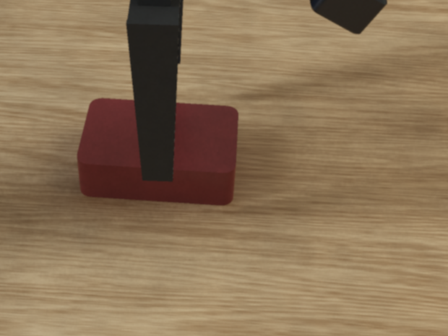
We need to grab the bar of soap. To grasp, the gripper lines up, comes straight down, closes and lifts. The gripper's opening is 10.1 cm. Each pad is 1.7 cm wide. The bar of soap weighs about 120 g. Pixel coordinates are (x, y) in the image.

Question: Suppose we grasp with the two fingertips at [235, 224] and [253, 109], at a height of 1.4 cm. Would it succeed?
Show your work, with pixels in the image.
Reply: Way in: clear.
The fingers overlap it by 1.3 cm from their tips.
They only catch its edge, so the first finger pushes it aside.
Answer: No.
